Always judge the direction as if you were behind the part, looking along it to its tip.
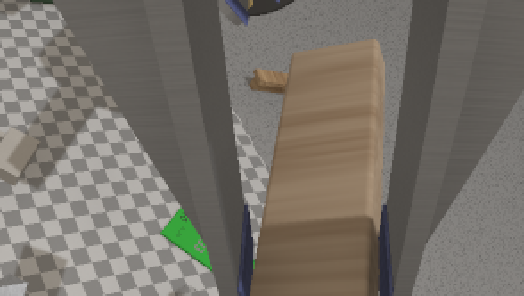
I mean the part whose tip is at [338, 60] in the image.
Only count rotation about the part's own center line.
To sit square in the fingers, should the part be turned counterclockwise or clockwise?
clockwise
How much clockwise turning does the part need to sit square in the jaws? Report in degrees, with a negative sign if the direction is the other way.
16.8
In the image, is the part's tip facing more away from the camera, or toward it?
away
